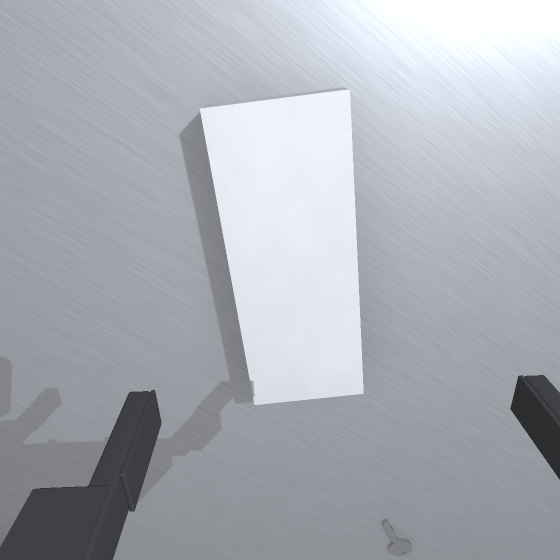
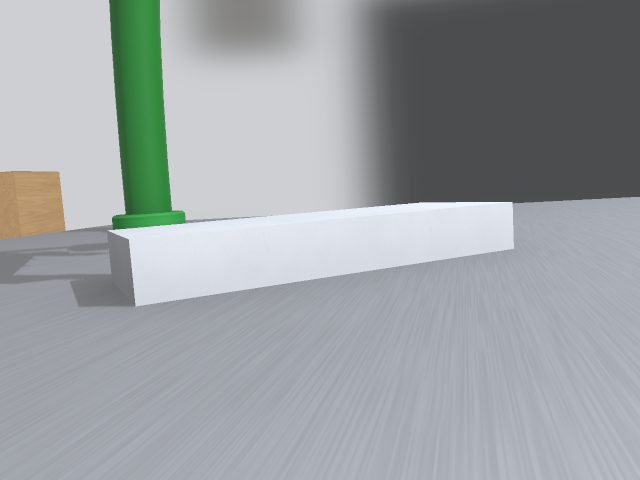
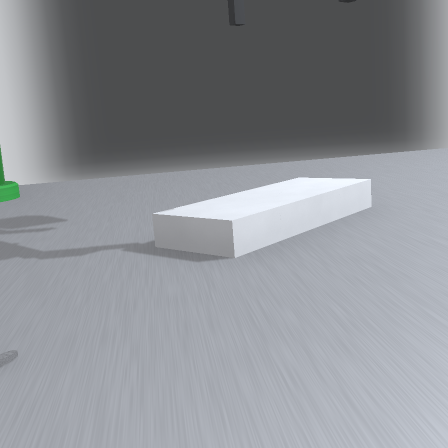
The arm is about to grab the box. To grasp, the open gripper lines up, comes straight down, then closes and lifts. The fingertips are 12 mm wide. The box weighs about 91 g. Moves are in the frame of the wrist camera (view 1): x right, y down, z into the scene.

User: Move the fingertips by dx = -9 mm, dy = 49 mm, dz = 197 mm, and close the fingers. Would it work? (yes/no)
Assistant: no

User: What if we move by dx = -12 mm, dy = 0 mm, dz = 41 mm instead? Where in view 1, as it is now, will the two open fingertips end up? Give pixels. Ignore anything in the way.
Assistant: [157, 375] and [426, 364]
